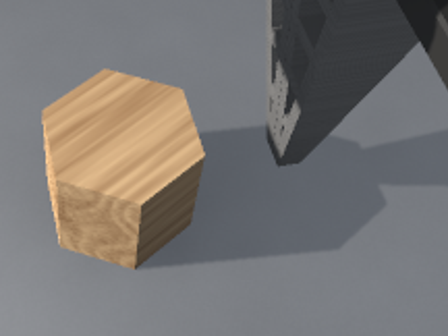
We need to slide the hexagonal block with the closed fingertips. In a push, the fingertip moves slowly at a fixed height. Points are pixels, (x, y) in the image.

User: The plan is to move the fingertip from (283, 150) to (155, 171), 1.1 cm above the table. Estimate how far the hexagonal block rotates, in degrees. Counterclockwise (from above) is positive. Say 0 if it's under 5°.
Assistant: 0

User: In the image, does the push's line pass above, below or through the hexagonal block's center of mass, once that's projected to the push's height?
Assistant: Through it

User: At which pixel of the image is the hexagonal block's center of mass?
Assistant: (119, 170)

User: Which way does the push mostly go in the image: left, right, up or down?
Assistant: left
